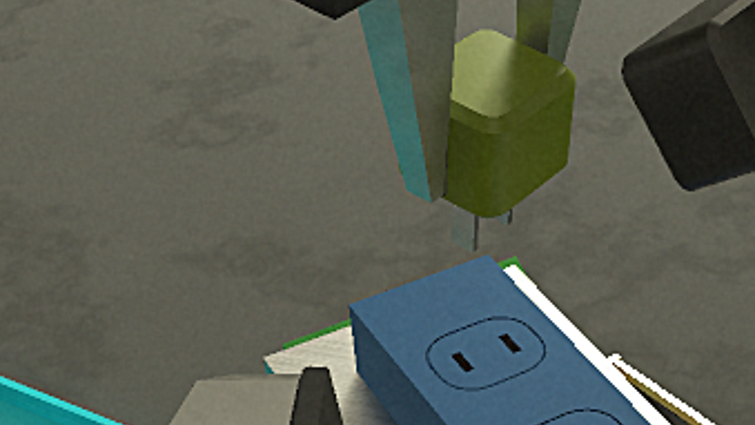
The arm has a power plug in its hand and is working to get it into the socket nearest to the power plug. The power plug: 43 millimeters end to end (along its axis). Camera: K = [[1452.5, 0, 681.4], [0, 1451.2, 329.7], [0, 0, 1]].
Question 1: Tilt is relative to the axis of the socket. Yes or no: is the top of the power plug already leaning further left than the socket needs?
no
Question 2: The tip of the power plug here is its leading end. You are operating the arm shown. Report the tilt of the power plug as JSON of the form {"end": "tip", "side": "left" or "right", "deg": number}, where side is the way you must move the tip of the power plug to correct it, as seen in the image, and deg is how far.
{"end": "tip", "side": "right", "deg": 4}
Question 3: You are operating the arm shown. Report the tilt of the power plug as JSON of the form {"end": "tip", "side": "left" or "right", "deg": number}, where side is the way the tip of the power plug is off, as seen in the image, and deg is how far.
{"end": "tip", "side": "left", "deg": 4}
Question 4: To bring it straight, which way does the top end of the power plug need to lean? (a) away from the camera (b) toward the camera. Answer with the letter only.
a
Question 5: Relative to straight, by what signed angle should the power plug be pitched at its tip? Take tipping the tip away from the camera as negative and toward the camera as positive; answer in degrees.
+3°
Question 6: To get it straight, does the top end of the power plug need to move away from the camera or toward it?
Away
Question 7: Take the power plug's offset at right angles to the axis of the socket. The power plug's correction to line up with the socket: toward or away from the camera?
Toward
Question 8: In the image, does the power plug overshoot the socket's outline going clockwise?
No.
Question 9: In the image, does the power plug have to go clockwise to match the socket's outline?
Yes.
